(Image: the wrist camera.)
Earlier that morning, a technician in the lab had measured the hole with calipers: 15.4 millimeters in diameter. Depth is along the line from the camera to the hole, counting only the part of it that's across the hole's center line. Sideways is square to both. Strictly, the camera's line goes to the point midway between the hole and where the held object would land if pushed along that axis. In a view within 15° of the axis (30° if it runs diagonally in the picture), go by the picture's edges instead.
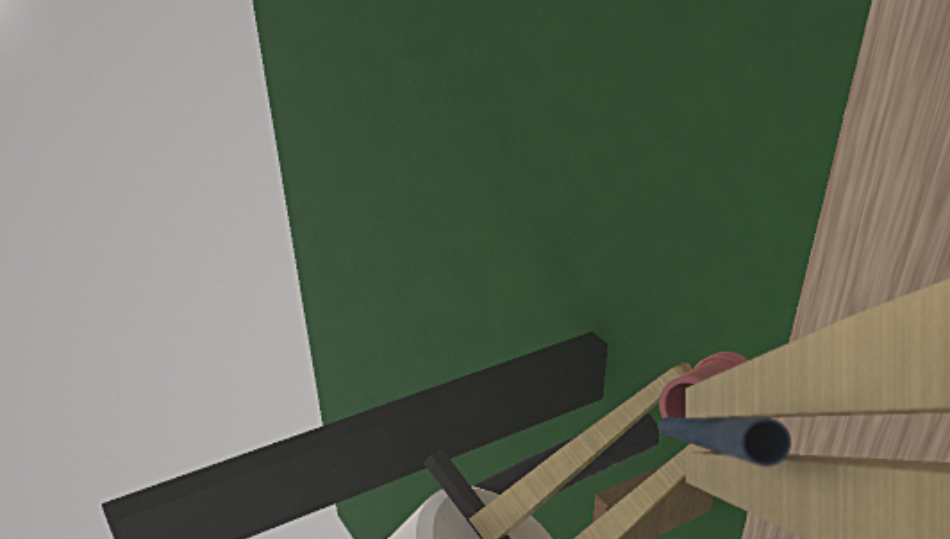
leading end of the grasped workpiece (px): [667, 426]
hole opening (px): [686, 405]
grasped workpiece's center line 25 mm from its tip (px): [674, 427]
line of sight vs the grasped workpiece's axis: 4°
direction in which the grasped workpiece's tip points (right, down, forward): [0.11, 0.00, 0.99]
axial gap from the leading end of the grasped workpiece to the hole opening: 29.2 mm
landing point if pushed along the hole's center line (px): [702, 405]
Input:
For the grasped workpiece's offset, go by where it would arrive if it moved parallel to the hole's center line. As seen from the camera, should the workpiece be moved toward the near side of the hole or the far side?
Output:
far
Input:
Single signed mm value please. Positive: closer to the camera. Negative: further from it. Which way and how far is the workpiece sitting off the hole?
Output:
4.7
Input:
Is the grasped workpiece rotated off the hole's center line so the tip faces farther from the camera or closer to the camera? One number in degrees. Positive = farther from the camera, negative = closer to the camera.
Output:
29
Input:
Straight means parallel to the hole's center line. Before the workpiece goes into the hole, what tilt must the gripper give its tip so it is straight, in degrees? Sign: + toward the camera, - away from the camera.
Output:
+29°
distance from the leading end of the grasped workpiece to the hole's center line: 5.3 mm
